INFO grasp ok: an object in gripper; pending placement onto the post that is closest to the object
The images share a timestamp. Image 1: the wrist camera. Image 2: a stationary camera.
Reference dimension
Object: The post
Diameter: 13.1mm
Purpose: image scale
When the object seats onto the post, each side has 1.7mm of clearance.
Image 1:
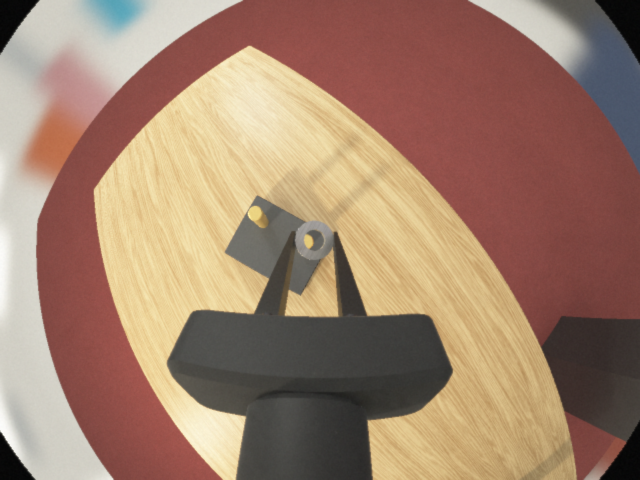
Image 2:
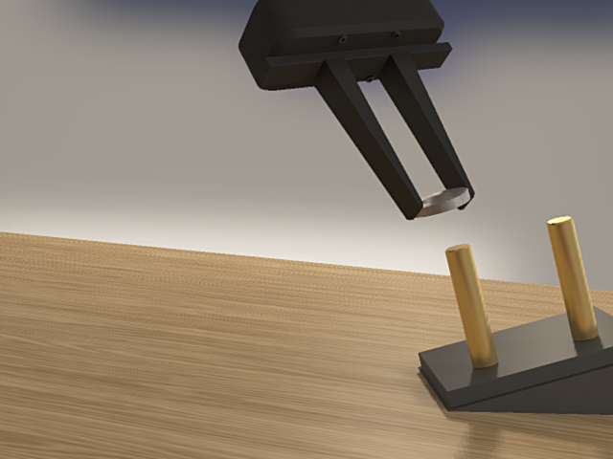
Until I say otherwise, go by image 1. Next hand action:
Swing the object's rear end 4 deg left, pivoting on its leading end. Shift the object 0.004 m left. Then guide it straight on.
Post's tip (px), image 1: [306, 241]
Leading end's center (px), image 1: [313, 240]
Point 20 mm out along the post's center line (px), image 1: [308, 240]
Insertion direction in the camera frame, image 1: [-0.11, 0.05, 0.99]
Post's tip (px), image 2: [457, 247]
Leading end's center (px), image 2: [440, 207]
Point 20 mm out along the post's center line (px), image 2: [448, 208]
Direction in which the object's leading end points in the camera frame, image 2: [0.31, 0.94, 0.17]
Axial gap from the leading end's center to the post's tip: 0.022 m
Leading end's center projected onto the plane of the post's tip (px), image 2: [450, 249]
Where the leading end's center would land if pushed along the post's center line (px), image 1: [311, 241]
